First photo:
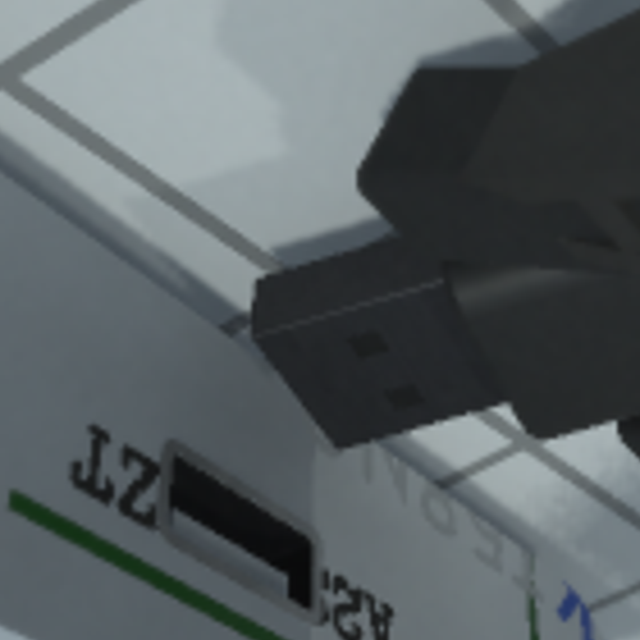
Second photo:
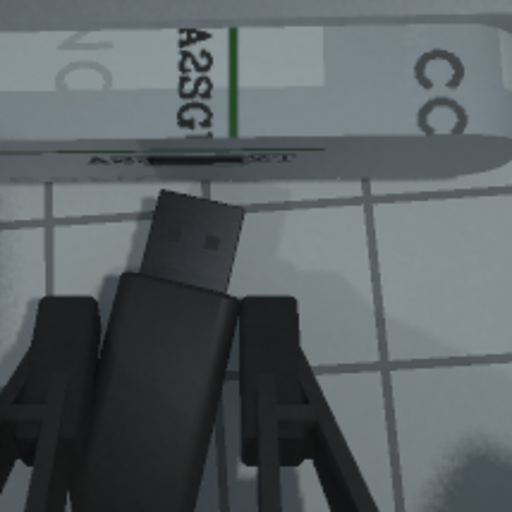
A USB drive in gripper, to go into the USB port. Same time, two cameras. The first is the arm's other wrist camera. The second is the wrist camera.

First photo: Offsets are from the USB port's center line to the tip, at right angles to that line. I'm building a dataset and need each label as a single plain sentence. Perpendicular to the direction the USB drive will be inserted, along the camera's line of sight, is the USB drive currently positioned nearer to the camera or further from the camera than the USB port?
It is positioned further from the camera.
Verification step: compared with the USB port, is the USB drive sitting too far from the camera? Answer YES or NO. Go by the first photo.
YES
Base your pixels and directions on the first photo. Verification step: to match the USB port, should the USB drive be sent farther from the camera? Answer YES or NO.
NO
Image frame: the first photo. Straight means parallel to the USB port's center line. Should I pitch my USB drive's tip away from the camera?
Yes.
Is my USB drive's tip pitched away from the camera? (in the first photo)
No.
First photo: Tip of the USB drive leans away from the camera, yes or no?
No
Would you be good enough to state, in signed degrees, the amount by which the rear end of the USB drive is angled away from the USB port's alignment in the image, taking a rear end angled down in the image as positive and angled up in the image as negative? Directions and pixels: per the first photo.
+8°
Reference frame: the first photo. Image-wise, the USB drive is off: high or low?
High
